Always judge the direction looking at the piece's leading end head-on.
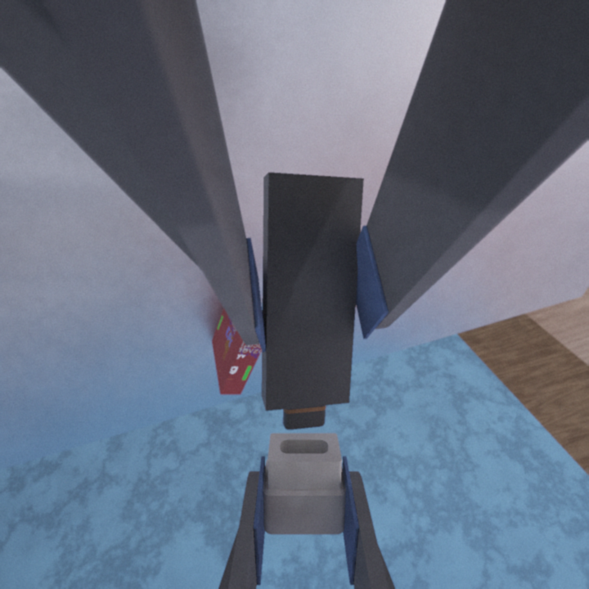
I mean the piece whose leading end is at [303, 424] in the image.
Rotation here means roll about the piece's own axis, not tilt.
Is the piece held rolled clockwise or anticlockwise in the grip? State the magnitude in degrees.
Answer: 8° clockwise

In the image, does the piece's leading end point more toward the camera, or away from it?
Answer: Away
